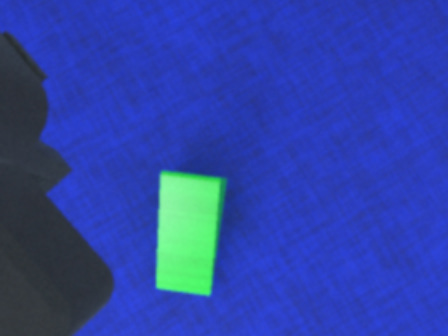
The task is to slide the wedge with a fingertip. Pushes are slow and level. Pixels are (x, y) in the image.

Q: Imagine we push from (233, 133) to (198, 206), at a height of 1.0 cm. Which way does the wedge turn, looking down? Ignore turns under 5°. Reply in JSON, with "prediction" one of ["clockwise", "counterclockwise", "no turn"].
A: {"prediction": "no turn"}

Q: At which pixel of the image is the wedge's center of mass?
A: (191, 217)
